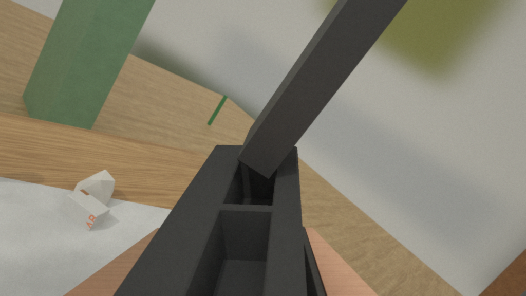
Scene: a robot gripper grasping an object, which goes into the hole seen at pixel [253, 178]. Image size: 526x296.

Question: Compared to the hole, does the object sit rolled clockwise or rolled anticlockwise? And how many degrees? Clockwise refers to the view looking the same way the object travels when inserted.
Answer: 0.0°
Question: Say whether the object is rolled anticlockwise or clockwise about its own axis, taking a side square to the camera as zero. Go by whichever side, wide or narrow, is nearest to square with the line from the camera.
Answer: Anticlockwise
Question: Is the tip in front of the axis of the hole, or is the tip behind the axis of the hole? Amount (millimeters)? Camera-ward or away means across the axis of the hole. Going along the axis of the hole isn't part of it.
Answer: 17.2 mm behind
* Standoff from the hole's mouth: 5.0 mm
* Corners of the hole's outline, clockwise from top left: [240, 158], [277, 159], [272, 204], [222, 202]
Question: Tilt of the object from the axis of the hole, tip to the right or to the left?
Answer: Left
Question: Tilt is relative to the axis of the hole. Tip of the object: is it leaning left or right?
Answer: Left.
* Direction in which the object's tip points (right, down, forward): [-0.55, 0.75, 0.37]
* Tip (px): [257, 152]
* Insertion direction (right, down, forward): [0.01, 0.94, 0.35]
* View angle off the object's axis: 67.1°
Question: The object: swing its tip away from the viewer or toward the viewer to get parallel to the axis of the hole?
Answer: Toward
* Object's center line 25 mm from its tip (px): [287, 109]
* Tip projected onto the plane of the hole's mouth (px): [257, 161]
